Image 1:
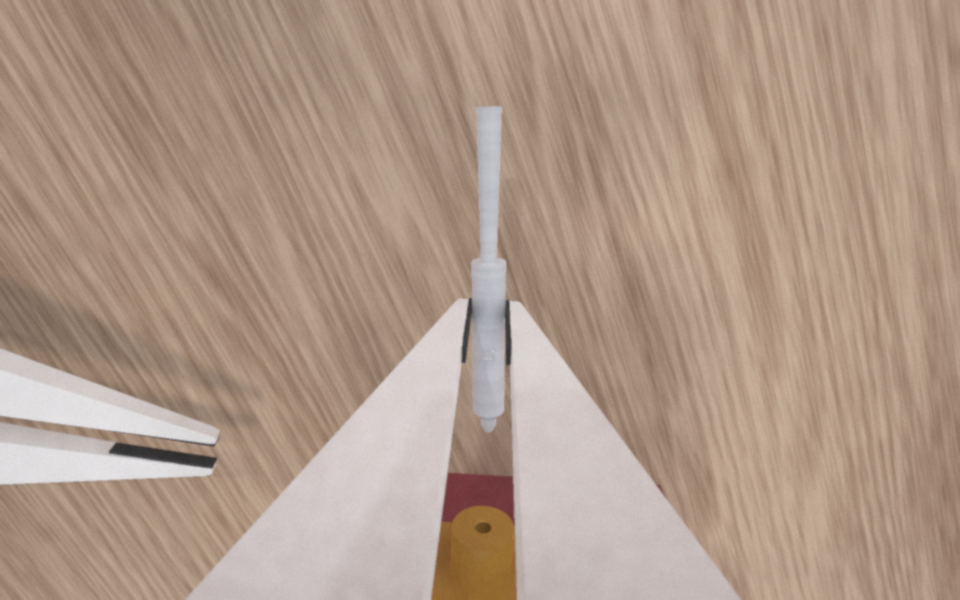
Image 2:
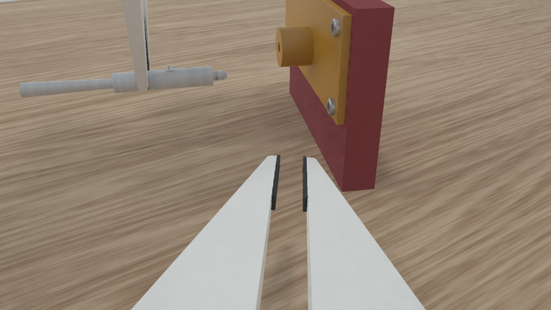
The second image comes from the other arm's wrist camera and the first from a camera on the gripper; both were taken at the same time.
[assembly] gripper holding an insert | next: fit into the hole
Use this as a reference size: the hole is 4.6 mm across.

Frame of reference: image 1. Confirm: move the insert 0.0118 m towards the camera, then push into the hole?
Not yet. Tilt the insert's tail end 3 degrees right, pivoting on its tip. Then make that move, and slide it straight in.
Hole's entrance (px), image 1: (483, 527)
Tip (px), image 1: (488, 429)
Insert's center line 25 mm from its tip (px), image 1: (488, 351)
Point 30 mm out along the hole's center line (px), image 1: (488, 436)
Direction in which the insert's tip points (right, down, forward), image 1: [0.01, 0.95, 0.33]
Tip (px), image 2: (226, 74)
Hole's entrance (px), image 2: (278, 47)
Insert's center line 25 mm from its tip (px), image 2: (172, 78)
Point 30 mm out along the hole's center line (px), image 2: (213, 50)
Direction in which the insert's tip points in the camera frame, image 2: [0.98, -0.11, 0.18]
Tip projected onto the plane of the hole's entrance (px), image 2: (278, 71)
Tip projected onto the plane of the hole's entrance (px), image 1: (484, 499)

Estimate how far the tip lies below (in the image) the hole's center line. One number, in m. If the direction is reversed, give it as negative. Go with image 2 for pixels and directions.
0.0112
